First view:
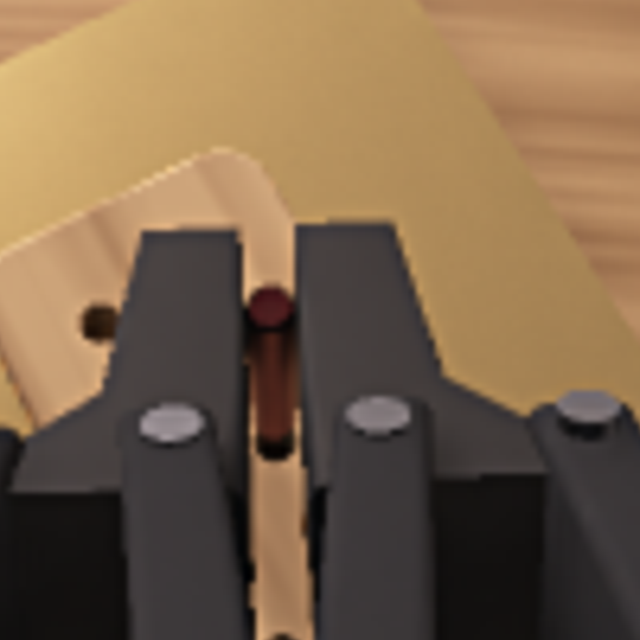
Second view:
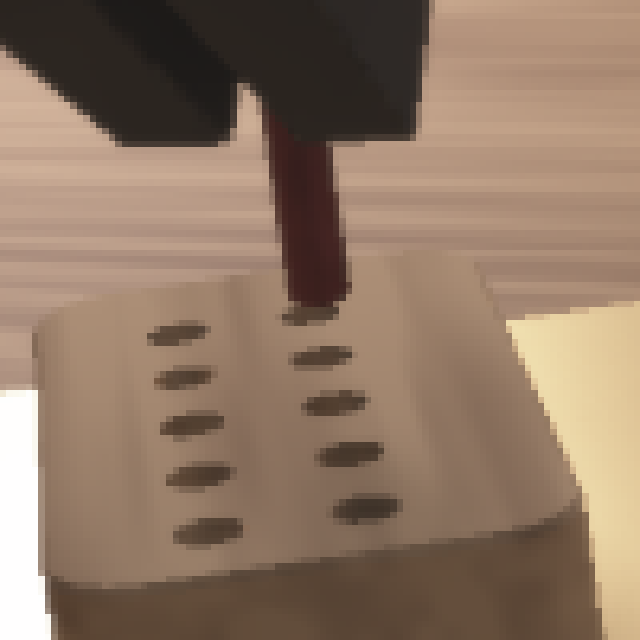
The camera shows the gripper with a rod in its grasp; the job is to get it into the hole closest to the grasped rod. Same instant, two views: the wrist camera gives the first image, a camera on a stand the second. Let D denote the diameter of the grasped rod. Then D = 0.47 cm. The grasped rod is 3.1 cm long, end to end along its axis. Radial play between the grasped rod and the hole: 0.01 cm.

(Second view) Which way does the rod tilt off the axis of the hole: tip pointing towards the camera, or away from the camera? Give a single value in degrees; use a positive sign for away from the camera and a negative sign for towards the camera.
0.0
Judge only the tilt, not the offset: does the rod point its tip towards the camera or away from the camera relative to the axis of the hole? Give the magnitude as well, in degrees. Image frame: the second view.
0.0 deg
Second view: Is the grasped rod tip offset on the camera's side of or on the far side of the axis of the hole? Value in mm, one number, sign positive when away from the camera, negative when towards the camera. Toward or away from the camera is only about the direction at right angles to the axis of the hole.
0
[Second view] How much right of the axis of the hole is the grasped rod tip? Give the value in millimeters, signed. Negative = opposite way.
0
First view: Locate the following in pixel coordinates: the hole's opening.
(275, 441)
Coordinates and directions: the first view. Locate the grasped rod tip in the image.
(274, 418)
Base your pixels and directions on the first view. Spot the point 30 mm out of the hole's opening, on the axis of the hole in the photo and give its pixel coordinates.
(271, 341)
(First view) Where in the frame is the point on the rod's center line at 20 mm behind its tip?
(272, 350)
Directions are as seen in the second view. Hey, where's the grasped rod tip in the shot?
(320, 300)
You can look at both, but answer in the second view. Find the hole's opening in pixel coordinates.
(335, 403)
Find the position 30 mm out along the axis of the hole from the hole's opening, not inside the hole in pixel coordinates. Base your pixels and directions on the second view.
(277, 4)
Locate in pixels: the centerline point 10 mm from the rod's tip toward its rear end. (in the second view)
(301, 167)
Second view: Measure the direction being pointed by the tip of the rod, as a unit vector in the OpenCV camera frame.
[0.15, 0.98, 0.14]
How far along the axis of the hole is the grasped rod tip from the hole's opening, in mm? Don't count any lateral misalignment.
8 mm
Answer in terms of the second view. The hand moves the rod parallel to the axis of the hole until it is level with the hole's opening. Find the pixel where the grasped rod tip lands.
(335, 404)
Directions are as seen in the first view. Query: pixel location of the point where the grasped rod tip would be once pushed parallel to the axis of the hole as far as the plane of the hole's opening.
(275, 441)
